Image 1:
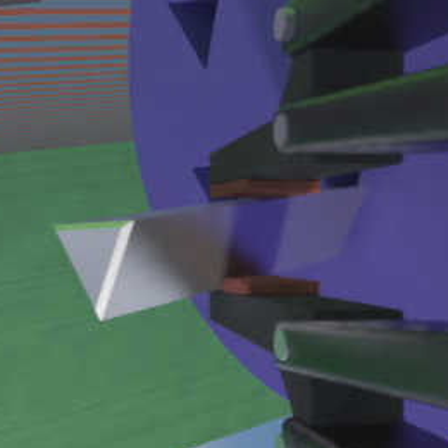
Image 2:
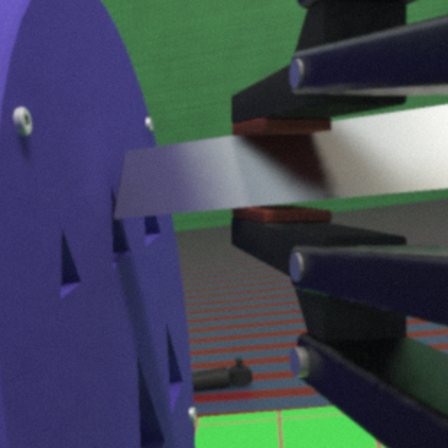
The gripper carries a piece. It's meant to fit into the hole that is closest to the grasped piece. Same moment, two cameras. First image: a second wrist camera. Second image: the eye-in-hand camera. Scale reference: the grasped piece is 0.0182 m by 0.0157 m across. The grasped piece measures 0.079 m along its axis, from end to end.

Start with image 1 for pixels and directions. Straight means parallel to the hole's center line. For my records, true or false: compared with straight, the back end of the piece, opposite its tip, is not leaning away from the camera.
True
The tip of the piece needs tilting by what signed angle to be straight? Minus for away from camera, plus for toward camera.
+17°
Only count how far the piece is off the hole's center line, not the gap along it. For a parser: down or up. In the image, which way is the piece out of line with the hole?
down
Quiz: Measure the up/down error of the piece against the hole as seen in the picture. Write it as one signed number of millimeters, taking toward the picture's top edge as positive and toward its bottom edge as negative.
-9.5 mm
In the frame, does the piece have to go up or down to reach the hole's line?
It has to go up in the frame.
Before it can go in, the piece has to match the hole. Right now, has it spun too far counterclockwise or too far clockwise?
clockwise
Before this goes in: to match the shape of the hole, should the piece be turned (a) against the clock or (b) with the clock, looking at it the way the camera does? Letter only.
a
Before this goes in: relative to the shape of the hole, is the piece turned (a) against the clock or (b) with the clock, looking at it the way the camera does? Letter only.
b
